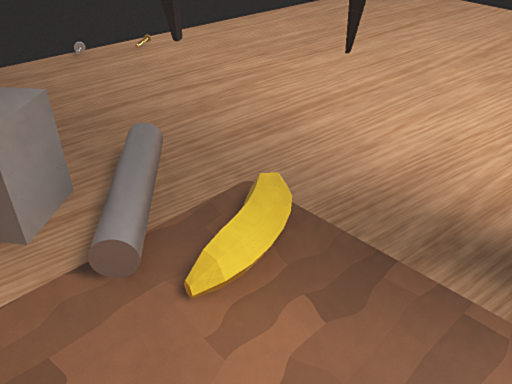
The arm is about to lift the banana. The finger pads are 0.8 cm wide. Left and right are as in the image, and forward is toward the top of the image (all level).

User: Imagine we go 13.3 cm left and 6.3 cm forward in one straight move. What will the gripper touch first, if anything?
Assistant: Nothing
